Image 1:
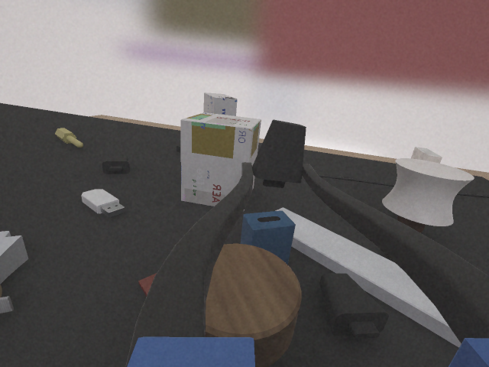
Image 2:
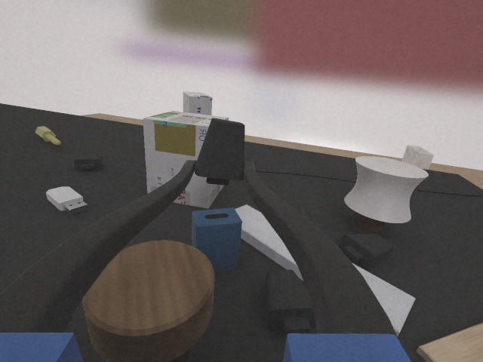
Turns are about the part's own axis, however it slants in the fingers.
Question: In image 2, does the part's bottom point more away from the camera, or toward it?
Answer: away

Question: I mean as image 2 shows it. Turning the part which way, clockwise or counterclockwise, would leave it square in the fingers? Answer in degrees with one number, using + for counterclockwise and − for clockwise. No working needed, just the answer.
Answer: -13
